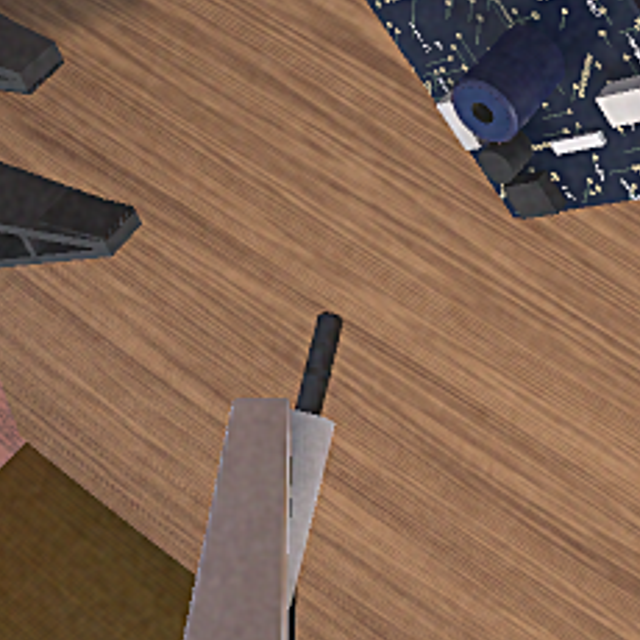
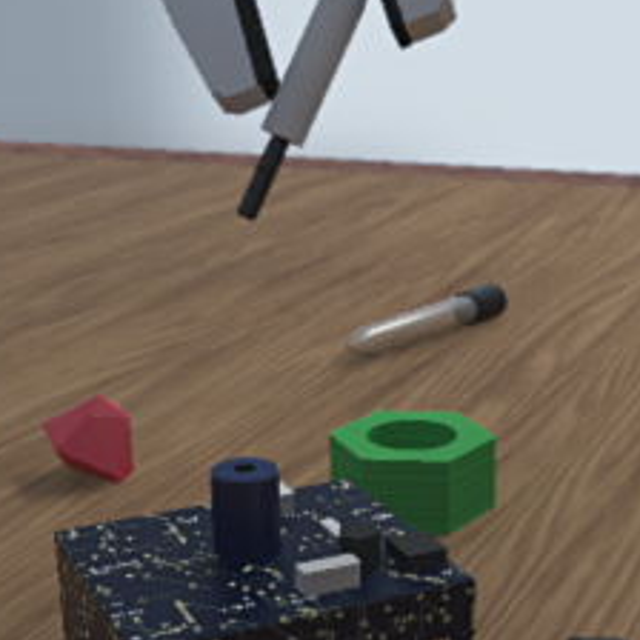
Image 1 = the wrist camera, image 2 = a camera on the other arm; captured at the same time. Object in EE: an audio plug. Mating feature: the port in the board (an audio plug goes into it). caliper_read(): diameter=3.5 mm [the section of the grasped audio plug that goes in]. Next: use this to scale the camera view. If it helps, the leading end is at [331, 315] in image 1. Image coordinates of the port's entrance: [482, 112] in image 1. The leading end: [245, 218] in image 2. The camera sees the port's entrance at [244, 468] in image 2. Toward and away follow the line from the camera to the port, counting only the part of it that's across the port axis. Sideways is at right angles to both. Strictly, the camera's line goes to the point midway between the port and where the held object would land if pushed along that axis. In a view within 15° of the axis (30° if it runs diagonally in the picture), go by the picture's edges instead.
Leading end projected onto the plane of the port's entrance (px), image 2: [256, 462]

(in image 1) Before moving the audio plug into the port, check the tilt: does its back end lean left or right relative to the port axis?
Right

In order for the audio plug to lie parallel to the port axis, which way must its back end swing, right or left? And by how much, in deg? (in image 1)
Left, 28 degrees
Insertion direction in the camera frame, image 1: [0.61, -0.61, 0.51]
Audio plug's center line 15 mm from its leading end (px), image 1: [304, 424]
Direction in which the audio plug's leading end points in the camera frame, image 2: [-0.42, 0.90, 0.09]
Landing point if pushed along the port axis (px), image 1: [499, 125]
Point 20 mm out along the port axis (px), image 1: [407, 195]
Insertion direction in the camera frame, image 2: [0.02, 0.94, 0.34]

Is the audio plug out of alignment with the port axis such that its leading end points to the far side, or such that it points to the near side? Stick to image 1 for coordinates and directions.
Near side

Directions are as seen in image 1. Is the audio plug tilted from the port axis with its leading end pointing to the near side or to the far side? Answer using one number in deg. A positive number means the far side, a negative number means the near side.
-11
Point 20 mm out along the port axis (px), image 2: [238, 355]
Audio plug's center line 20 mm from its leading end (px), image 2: [296, 103]
